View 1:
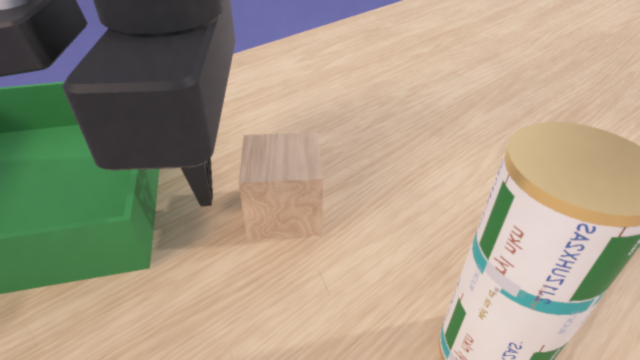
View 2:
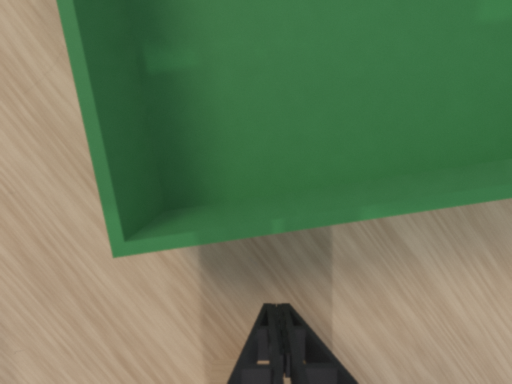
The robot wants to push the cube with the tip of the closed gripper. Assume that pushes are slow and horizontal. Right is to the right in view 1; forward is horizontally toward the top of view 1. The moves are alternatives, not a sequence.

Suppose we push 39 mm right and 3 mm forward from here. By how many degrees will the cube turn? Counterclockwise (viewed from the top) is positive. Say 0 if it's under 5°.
0

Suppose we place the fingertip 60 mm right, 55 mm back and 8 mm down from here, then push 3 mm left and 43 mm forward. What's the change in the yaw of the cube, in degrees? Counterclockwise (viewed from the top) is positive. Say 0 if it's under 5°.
0

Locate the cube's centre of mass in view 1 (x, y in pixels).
[282, 185]
